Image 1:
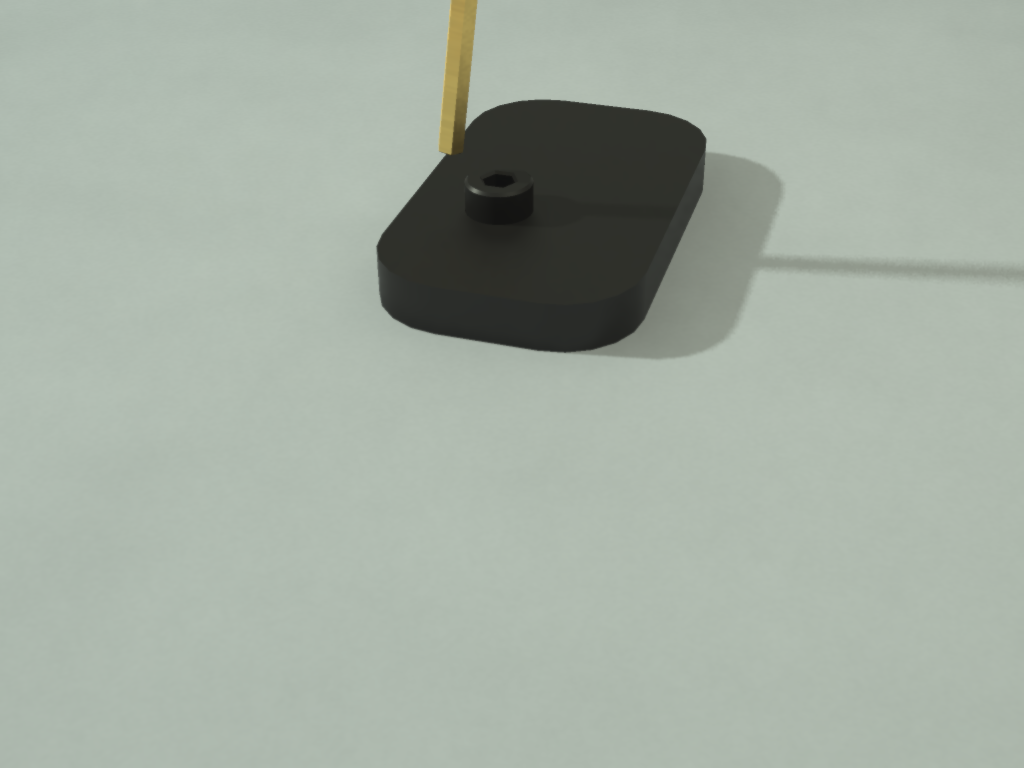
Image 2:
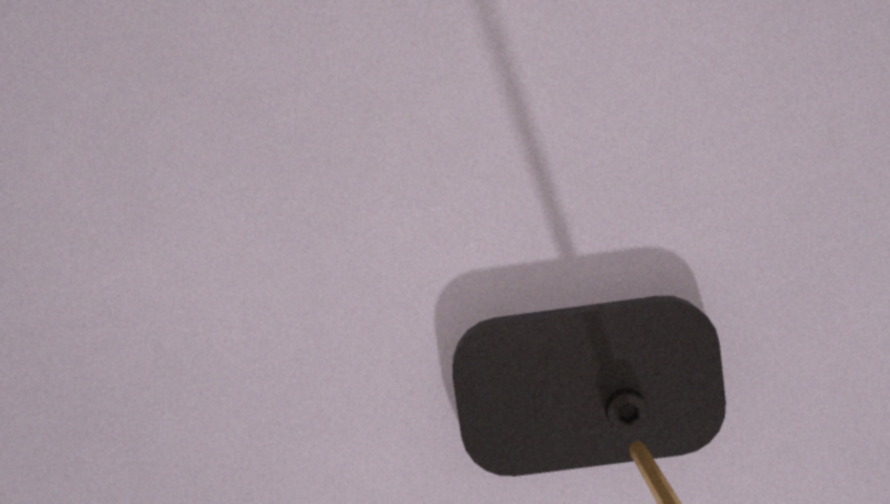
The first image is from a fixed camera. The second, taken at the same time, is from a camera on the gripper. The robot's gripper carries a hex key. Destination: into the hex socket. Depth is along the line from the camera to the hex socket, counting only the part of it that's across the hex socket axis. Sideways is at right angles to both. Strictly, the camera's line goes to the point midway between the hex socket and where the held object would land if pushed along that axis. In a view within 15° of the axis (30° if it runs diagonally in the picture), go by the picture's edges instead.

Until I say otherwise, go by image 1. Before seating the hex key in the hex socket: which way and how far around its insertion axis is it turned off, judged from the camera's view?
clockwise 8°
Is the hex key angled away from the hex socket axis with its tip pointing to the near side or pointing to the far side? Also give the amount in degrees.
1° to the far side
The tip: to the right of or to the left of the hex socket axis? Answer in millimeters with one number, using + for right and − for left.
-6.6
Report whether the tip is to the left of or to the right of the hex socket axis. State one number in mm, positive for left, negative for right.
6.6
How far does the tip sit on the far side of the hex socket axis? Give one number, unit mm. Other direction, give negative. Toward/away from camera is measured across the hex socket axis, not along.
1.9
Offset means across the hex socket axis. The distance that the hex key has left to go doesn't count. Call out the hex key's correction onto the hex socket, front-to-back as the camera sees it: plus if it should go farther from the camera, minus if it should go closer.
-1.9 mm
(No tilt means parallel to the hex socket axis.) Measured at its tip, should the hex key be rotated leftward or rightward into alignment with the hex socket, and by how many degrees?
Rightward, 6°
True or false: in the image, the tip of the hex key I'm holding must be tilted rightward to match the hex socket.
True
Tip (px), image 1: [450, 149]
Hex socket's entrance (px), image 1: [498, 178]
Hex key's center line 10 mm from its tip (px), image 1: [456, 82]
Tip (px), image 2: [637, 448]
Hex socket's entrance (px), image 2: [629, 414]
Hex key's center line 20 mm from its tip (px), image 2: [651, 472]
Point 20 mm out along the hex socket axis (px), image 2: [645, 445]
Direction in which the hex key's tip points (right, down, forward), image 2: [0.06, -0.03, 1.00]
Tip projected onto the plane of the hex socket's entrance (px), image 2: [634, 443]
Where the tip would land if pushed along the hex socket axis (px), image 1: [451, 173]
